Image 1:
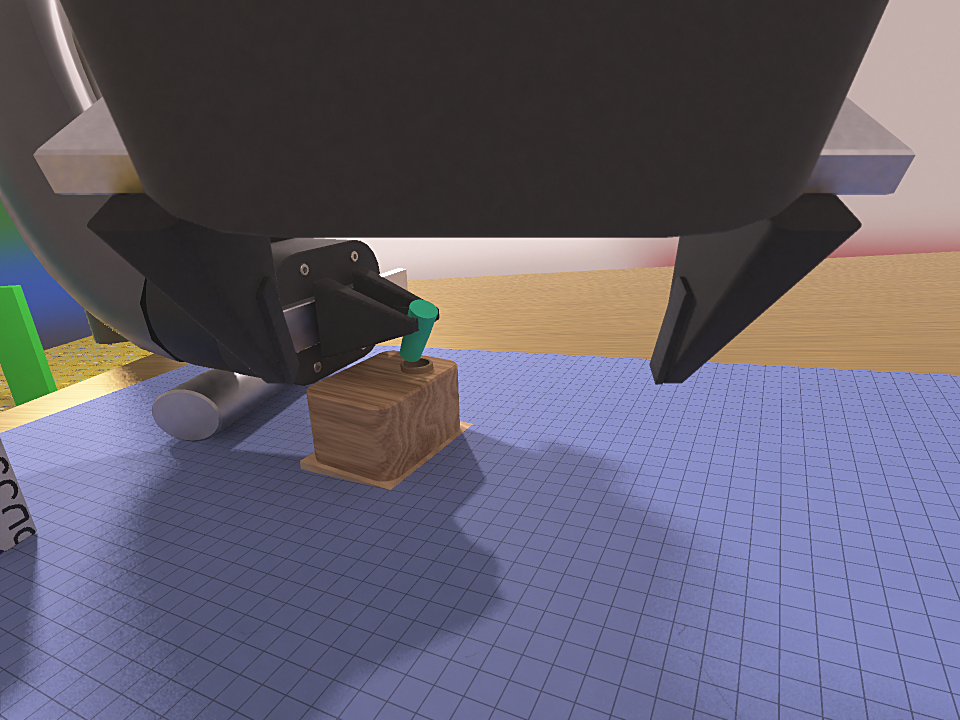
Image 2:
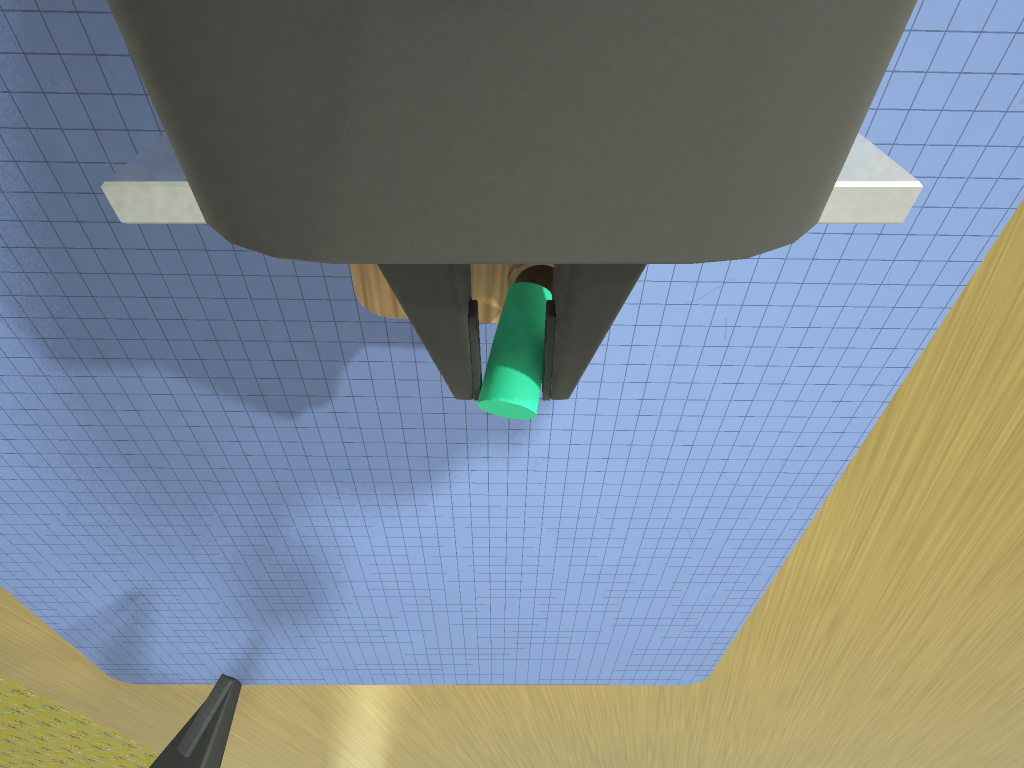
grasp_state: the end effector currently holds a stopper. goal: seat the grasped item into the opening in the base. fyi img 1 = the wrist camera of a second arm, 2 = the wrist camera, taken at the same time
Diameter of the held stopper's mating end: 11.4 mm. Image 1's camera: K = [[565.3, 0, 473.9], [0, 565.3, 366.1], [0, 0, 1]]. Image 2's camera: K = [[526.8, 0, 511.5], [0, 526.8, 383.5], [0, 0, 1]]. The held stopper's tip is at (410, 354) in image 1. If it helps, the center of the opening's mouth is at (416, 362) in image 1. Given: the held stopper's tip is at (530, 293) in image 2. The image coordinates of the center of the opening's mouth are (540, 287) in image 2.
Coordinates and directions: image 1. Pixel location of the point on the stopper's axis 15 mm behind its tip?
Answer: (417, 329)
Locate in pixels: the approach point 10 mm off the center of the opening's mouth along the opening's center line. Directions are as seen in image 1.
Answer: (415, 341)
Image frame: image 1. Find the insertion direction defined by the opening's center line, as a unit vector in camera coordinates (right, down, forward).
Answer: [0.03, 0.94, 0.35]
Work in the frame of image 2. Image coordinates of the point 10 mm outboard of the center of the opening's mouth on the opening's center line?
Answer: (541, 314)
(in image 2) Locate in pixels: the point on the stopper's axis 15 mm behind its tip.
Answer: (517, 357)
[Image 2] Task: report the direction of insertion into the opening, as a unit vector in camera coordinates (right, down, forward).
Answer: [0.00, -0.71, 0.70]
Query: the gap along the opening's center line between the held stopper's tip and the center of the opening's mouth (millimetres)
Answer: 4.7
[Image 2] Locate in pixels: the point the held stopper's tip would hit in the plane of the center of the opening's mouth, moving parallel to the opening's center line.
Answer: (529, 281)
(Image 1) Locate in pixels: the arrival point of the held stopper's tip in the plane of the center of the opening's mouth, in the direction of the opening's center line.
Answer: (410, 364)
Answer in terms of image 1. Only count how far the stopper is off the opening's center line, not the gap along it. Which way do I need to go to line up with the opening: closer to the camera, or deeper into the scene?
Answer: Deeper into the scene.
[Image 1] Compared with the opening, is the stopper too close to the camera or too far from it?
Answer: Too close
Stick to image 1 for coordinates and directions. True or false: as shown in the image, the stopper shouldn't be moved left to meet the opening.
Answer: True
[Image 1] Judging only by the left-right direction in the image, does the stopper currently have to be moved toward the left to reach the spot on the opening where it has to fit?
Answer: No
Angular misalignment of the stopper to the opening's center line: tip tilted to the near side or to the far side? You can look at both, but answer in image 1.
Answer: Far side
